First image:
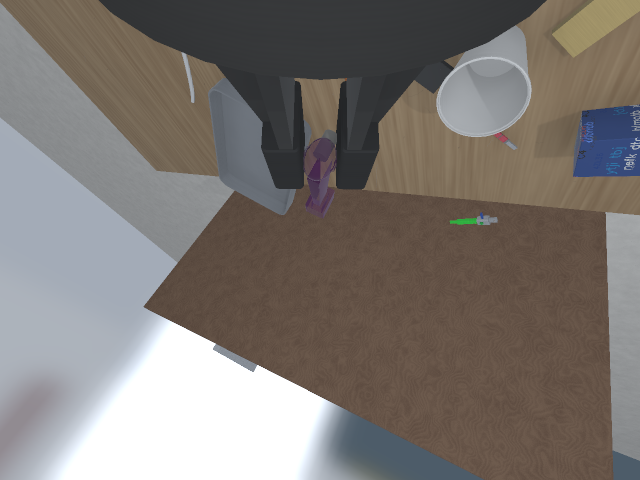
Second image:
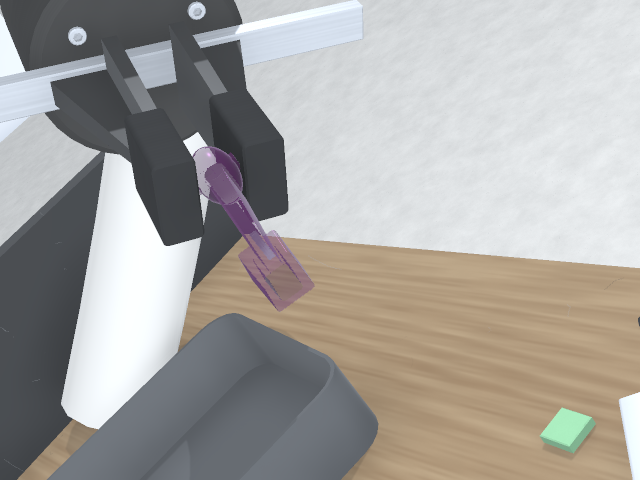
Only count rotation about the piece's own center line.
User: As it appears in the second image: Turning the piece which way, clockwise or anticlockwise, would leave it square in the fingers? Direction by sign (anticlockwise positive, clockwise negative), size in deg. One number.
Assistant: -26

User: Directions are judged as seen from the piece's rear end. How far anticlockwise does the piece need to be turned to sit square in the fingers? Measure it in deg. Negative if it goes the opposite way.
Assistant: 26

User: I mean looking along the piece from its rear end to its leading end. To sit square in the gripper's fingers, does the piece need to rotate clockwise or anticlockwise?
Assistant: Anticlockwise

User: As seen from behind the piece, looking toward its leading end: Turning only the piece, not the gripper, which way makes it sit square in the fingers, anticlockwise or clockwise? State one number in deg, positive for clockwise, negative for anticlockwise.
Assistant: -26
